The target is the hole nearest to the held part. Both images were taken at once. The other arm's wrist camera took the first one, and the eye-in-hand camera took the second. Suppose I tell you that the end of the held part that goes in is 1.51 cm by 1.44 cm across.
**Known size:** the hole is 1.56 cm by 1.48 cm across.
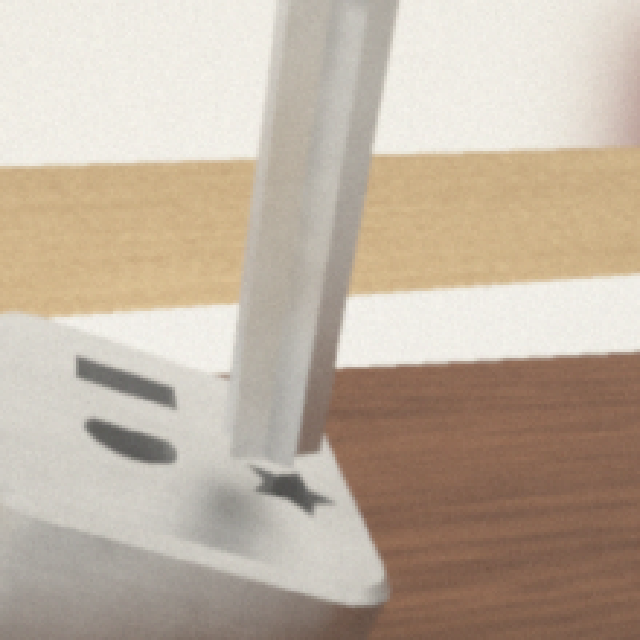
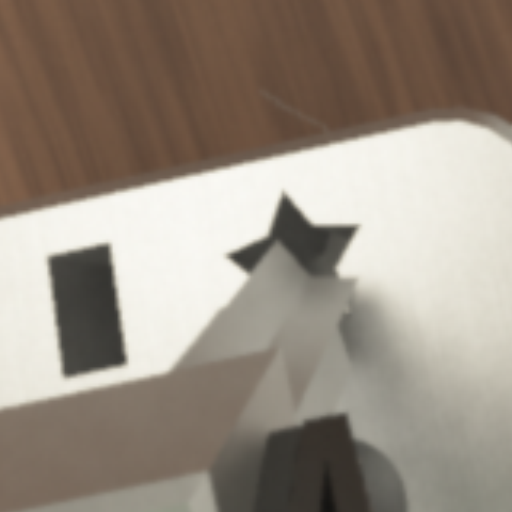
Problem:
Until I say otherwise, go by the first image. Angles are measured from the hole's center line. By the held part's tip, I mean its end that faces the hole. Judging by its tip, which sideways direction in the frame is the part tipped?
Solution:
Right

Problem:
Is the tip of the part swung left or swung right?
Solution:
It's swung right.

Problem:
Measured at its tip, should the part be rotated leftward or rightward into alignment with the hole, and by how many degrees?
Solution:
Leftward, 13°

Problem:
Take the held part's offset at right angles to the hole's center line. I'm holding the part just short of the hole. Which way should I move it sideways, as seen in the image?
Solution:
Right.

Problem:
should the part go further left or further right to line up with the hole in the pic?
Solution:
further right

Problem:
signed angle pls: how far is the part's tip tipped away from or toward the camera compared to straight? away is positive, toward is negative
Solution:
+4°

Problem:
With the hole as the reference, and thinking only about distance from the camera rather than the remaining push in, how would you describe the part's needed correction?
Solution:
Further from the camera

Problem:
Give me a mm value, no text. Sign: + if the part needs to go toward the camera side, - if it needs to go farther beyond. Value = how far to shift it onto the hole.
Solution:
-1
